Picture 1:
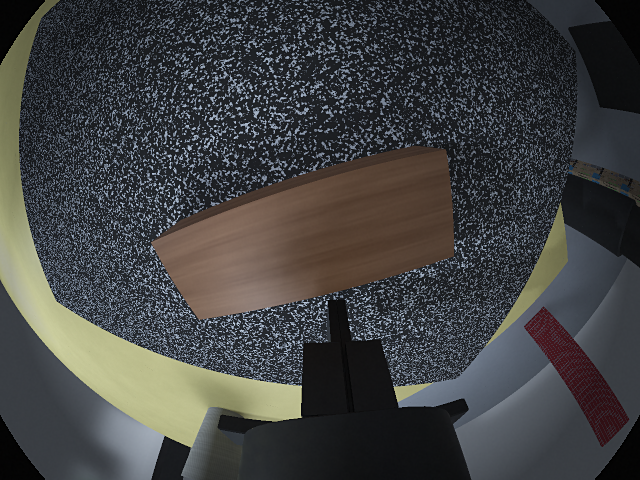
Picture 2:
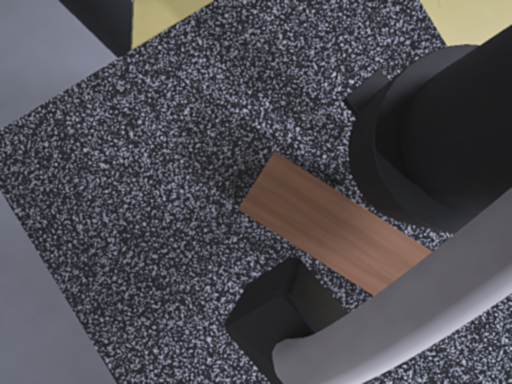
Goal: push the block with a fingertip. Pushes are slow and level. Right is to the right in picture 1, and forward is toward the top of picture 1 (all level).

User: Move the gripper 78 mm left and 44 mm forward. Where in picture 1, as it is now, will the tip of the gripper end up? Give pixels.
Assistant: (179, 243)

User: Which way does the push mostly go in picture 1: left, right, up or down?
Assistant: left

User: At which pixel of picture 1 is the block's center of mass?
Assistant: (300, 235)

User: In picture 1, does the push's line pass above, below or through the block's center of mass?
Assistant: Below it

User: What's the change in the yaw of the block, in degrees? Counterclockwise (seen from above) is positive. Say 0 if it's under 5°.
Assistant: -32

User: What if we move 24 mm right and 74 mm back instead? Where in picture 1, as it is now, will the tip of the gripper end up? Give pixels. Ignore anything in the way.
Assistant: (362, 380)

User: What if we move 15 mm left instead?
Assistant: (307, 316)

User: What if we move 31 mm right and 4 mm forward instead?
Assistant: (391, 308)
